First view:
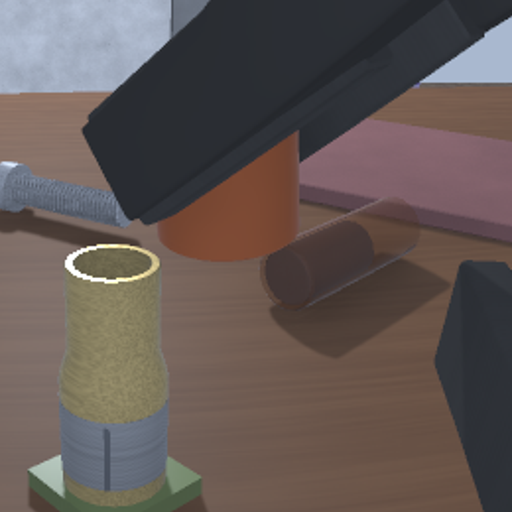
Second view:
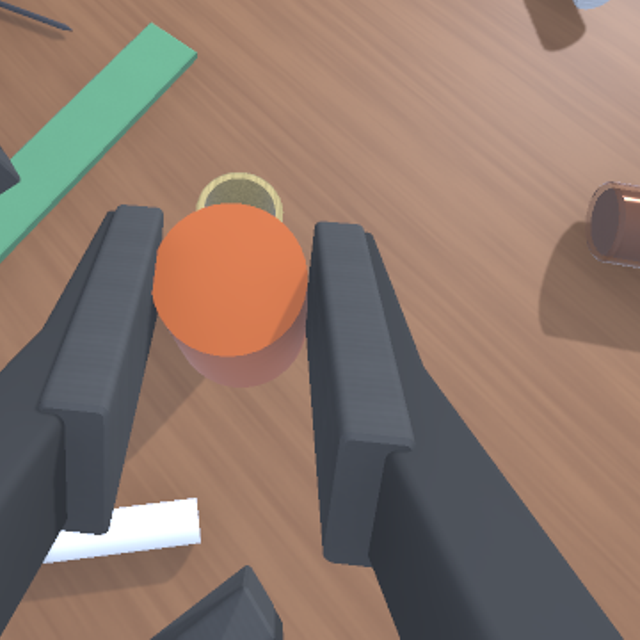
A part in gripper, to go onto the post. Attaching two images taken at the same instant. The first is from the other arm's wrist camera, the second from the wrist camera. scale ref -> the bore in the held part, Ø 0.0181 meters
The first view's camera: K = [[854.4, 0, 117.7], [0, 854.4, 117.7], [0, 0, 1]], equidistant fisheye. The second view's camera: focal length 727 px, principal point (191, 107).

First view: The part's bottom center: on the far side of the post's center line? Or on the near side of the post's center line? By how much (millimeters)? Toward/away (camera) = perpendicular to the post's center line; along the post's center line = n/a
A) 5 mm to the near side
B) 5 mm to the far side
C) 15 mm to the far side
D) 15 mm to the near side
D
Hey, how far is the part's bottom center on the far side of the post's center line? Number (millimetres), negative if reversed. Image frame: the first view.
-15
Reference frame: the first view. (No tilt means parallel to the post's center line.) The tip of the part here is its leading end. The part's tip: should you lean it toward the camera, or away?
toward
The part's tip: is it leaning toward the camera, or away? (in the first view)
away
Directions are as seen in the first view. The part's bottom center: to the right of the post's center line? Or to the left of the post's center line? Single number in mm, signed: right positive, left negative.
+19
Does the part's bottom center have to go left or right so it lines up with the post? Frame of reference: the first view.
Left
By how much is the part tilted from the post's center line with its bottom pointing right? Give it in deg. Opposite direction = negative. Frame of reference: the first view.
+5
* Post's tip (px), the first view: (112, 262)
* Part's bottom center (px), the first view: (228, 229)
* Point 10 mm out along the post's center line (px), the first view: (111, 209)
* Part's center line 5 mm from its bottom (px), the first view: (227, 199)
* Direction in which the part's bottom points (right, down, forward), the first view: [0.09, 0.95, 0.31]
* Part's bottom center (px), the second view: (240, 318)
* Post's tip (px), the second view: (239, 211)
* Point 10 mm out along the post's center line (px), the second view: (241, 191)
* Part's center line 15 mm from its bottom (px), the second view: (232, 291)
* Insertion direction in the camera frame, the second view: [0.03, 0.50, 0.87]
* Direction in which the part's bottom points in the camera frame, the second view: [0.14, 0.52, 0.85]
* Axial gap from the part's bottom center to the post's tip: 12 mm
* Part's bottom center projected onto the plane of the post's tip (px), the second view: (238, 335)
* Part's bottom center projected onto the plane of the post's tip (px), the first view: (225, 300)
